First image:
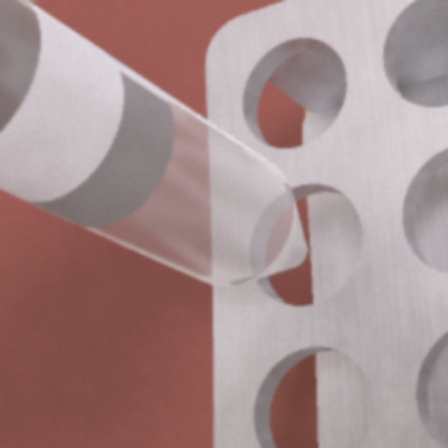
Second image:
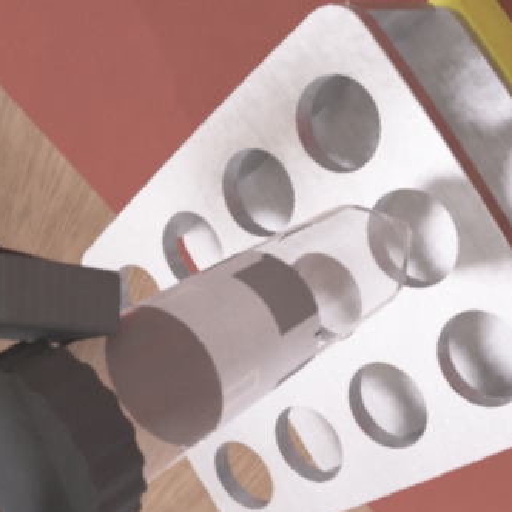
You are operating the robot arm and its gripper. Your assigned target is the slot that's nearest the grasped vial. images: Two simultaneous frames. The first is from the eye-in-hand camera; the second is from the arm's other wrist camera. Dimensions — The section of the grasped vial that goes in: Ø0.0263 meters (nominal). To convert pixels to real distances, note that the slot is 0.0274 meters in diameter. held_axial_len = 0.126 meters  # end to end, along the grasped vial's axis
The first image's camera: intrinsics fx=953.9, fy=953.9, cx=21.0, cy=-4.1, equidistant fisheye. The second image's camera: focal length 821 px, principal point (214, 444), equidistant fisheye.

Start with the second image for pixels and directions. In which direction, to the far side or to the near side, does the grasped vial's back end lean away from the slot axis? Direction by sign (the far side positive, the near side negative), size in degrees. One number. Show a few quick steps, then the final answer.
If it were straight, the grasped vial would be seen about 33° from end-on
It's seen about 30° from end-on
Its back end leans 33 - 30 = 3° to the near side, so its tip points to the far side
Final answer: -3
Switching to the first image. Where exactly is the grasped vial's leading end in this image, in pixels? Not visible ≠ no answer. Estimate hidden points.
(293, 252)
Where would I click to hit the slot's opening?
(304, 244)
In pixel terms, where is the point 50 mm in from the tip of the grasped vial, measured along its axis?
(154, 176)
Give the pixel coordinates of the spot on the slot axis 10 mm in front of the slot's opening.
(284, 234)
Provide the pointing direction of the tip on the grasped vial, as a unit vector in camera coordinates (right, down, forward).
[0.69, 0.46, 0.57]
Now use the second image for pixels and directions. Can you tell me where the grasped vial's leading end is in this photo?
(399, 232)
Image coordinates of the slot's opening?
(410, 239)
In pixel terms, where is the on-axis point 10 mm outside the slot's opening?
(391, 247)
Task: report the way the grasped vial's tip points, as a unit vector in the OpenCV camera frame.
[0.60, -0.46, 0.66]
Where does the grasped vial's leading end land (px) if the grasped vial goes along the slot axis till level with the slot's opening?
(407, 229)
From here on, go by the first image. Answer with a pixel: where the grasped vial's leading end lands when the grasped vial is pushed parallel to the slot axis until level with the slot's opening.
(302, 256)
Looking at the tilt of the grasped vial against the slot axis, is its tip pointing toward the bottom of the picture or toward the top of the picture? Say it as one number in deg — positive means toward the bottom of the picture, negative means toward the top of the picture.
+2
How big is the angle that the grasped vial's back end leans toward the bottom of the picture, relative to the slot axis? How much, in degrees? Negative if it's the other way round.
-2
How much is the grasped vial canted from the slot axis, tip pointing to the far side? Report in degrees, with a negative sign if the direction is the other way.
-4
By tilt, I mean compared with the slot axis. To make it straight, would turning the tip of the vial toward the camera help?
No
